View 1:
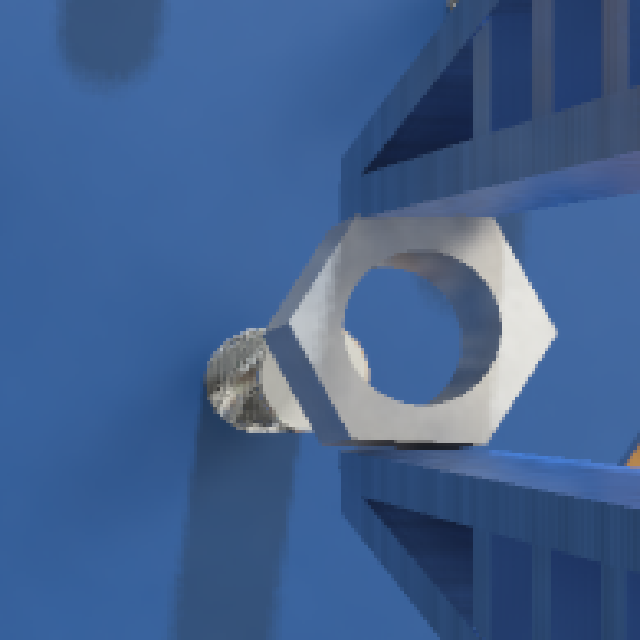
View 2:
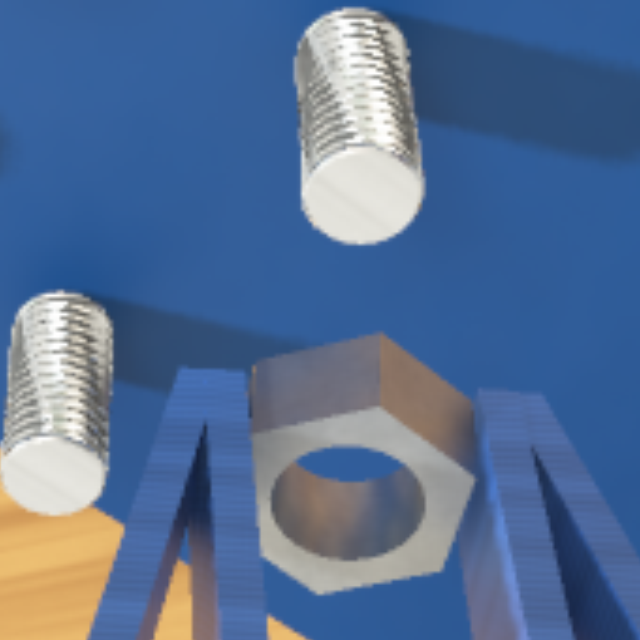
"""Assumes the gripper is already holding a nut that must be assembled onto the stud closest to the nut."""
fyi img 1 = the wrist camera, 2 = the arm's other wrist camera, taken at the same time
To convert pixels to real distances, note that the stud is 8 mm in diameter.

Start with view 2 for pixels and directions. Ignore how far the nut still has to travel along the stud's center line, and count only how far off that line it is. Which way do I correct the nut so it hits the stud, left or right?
right
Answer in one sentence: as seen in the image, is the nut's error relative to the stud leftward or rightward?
Its error is leftward.
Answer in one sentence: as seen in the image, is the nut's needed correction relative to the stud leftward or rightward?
Its needed correction is rightward.
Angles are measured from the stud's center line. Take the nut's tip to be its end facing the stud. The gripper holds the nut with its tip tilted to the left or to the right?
The tip is tilted to the right.
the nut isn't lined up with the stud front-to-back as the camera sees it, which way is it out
back, away from the camera
